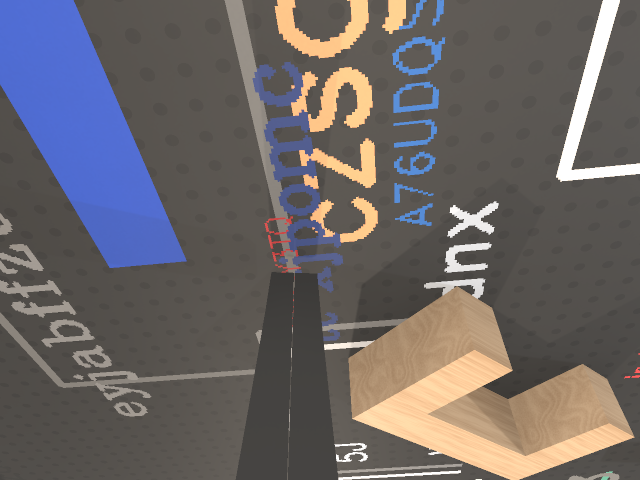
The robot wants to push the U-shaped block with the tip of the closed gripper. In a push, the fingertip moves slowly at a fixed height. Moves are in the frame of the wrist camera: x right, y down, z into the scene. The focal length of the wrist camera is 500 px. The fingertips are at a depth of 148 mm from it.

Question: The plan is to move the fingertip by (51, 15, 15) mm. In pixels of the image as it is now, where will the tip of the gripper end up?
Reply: (452, 329)

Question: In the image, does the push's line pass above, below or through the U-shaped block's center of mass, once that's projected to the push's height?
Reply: Above it

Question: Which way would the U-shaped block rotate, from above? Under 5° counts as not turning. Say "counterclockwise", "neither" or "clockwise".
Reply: clockwise
